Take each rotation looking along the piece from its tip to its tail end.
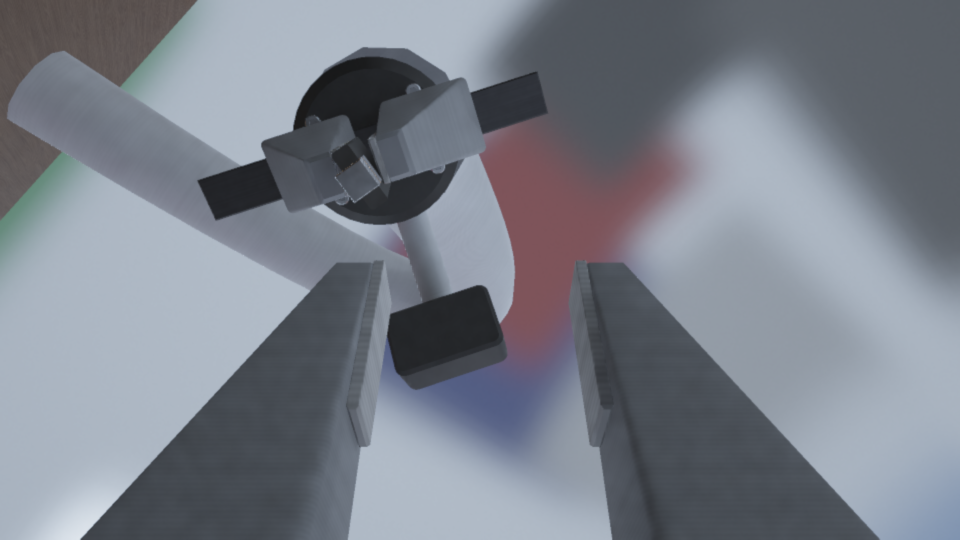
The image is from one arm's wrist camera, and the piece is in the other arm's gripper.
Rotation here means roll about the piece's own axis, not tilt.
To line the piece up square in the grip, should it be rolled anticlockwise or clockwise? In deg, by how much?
clockwise, 17°
